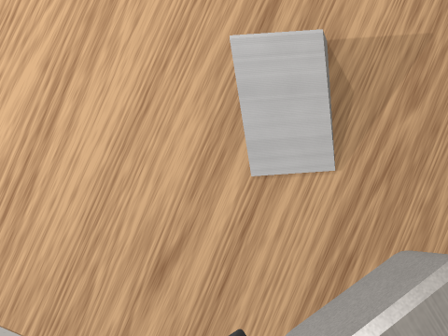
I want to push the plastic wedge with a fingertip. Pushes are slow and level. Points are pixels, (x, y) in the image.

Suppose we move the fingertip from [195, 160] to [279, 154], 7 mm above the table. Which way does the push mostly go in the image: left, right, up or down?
right

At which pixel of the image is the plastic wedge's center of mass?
[285, 87]

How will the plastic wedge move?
It slides, and turns counterclockwise by about 25° (seen from above).
